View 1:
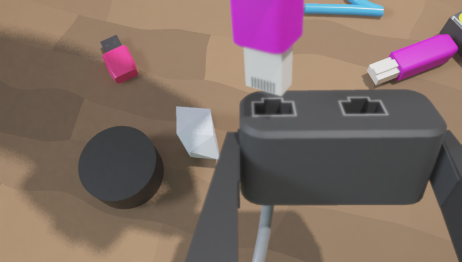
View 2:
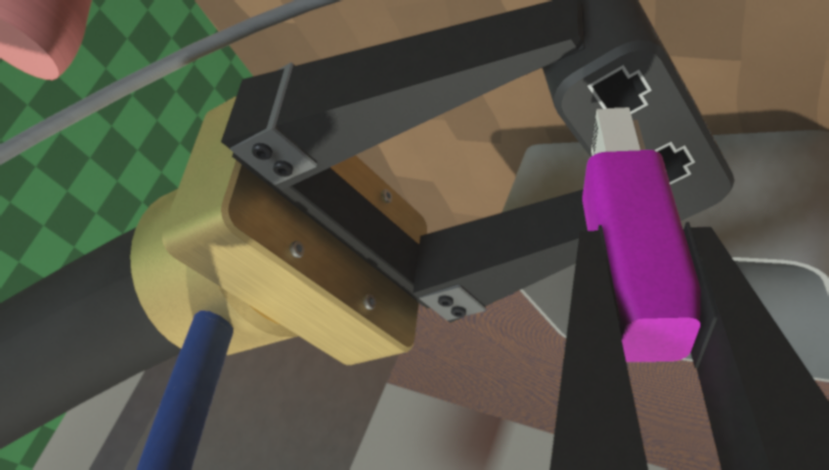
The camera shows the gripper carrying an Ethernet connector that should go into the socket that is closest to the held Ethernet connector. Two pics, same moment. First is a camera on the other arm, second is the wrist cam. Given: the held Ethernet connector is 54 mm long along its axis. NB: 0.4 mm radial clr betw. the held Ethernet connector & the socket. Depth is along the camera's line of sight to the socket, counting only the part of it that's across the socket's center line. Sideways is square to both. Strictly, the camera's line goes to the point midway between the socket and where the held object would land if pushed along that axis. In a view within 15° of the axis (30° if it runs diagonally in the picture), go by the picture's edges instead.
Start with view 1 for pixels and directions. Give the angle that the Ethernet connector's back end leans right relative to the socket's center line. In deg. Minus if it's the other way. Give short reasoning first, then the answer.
Tip at [268, 85]
20 mm back along its center line: [267, 21]
If it were straight, that would be at [271, 18]
The difference has a component of 3.1 px left
At about 3.84 px/mm, that's 3.1 / 3.84 = 0.8 mm
Its back end leans asin(0.8 / 20) = 2° that way, so its tip points right
So: -2
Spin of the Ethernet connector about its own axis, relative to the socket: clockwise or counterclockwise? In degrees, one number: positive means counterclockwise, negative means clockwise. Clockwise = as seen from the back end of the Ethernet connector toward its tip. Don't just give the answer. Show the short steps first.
Across its tip, its midline runs from [251, 80] to [286, 90]
Matched to the socket, that would run from [248, 86] to [288, 84]
So it's rolled about 32° clockwise
So: -32
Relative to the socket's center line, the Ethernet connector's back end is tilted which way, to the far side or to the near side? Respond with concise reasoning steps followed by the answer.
If it were straight, the Ethernet connector would be seen about 61° from end-on
It's seen about 56° from end-on
Its back end leans 61 - 56 = 5° to the near side, so its tip points to the far side
So: near side
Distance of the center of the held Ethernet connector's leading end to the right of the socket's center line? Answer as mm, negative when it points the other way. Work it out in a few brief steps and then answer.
Tip at [268, 85], socket at [273, 108]
Gap along the axis ≈ 10.6 mm
Pushed straight in, it lands at [267, 115]
Its miss has a component of 5.7 px left
Scale that way ≈ 3.23 px/mm
Offset = 5.7 / 3.23 = 1.8 mm
So: -1.8
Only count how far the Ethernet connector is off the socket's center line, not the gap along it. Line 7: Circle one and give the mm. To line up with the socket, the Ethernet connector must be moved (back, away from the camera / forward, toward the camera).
Back, away from the camera, 4.2 mm
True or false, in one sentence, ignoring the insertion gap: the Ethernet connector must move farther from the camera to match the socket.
True, it must move farther from the camera.
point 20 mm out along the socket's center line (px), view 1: [276, 49]
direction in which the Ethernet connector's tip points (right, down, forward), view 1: [0.07, 0.76, 0.65]
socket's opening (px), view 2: [618, 95]
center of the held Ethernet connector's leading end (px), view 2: [609, 129]
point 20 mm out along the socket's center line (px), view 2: [643, 154]
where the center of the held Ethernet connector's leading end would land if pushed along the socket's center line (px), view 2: [597, 98]
